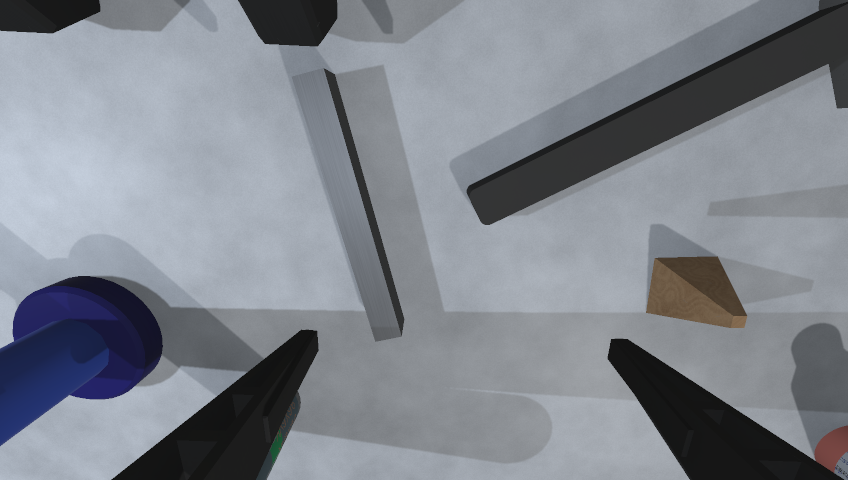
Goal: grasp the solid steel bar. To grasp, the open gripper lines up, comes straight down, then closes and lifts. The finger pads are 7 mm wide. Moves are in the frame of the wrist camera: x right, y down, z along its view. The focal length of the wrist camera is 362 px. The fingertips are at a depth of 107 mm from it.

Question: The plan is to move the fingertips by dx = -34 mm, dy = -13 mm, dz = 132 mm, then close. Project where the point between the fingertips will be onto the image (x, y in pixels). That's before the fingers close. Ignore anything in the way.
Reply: (389, 266)

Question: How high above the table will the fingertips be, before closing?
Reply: 5 mm

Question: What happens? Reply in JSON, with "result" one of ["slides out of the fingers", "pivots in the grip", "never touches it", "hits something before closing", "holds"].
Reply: {"result": "pivots in the grip"}
